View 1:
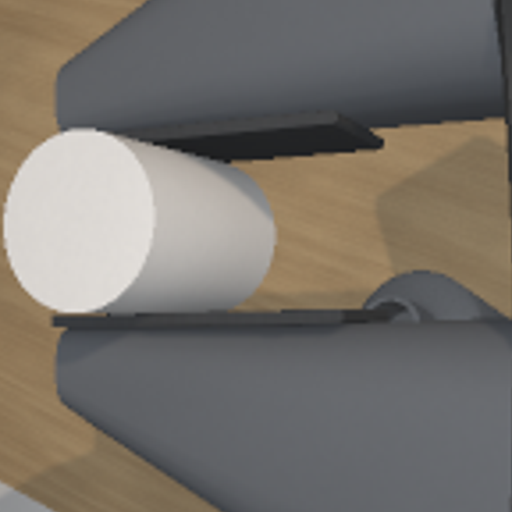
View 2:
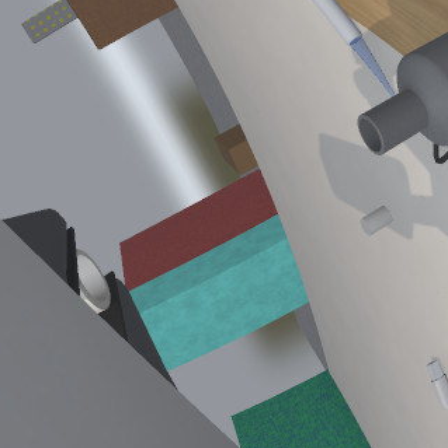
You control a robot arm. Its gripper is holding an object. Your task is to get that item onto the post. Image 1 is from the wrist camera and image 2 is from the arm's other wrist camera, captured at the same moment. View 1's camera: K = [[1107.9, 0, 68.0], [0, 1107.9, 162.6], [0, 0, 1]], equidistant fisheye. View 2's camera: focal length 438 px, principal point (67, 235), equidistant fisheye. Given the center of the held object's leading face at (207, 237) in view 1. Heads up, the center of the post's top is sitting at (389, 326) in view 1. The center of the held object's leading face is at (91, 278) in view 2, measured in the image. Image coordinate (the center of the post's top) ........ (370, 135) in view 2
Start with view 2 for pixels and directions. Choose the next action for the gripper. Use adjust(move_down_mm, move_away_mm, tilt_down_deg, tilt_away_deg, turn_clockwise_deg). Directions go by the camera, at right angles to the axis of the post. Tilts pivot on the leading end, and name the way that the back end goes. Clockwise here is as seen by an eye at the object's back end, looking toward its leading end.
adjust(1.3, 0.9, -2, -8, 0)
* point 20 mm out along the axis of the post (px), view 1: (354, 312)
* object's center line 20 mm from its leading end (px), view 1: (95, 223)
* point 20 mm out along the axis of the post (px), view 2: (301, 174)
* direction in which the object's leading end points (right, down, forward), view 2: [0.79, -0.49, -0.38]
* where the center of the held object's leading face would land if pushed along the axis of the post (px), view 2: (368, 129)
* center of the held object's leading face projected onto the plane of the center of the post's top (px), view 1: (389, 316)
